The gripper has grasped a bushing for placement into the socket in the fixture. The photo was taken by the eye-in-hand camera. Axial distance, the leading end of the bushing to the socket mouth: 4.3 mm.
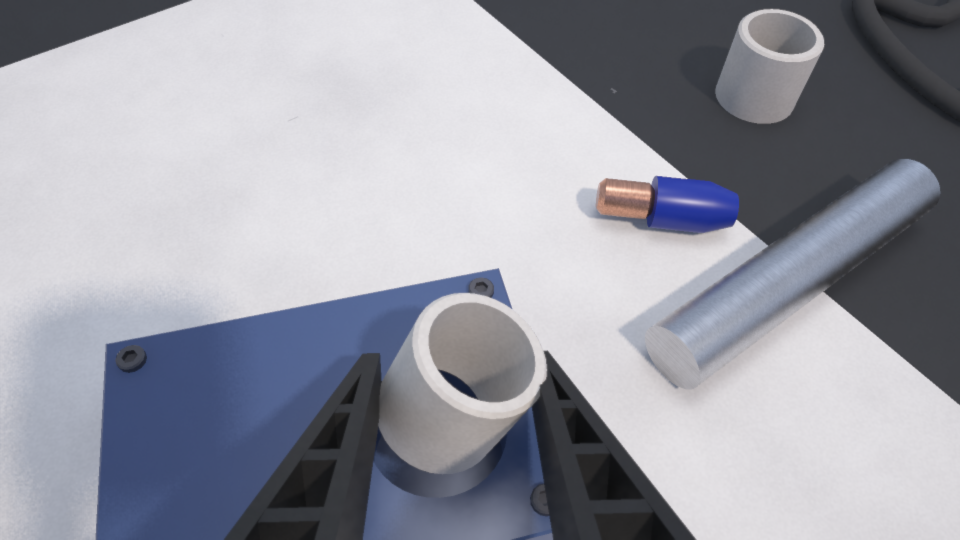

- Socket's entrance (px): (437,427)
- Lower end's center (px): (437,412)
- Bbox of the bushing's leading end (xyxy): [375, 357, 495, 474]
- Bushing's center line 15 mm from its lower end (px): (465,373)
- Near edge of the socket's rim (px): (441,497)
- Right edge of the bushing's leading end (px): (495,418)
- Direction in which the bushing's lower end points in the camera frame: [-0.37, 0.59, 0.72]
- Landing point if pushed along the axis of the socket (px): (437,422)
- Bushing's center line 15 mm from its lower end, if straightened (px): (435,375)

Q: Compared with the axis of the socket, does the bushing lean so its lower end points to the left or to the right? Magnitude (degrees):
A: 20° left

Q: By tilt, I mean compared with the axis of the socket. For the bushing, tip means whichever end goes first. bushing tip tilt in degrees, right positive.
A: -20

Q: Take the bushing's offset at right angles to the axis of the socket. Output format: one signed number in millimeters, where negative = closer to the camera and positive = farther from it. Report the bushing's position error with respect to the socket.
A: 1.1

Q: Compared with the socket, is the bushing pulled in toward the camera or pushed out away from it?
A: Pushed out

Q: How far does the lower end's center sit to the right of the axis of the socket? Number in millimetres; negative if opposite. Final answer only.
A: 0.1

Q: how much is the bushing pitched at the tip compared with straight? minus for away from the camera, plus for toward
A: +2°

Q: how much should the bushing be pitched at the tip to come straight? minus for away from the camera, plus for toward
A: -2°
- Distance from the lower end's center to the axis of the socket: 1.1 mm
